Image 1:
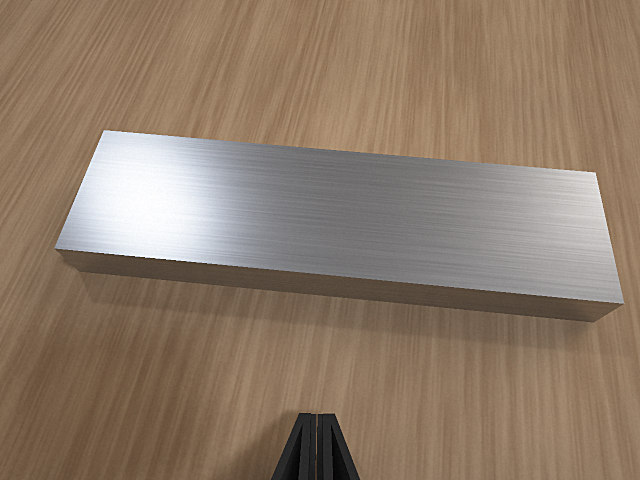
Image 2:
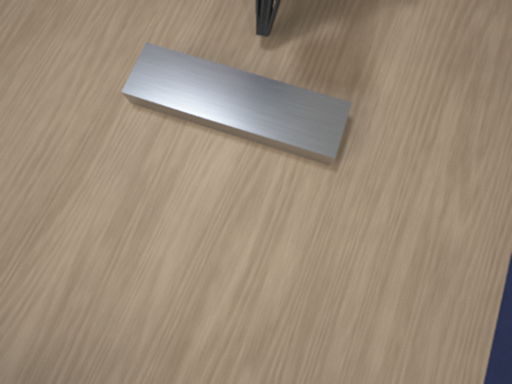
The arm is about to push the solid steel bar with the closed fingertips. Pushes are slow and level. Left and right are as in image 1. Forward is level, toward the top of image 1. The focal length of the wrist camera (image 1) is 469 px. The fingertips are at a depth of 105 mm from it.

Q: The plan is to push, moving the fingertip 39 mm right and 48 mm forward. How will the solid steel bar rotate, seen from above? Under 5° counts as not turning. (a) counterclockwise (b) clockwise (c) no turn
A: a
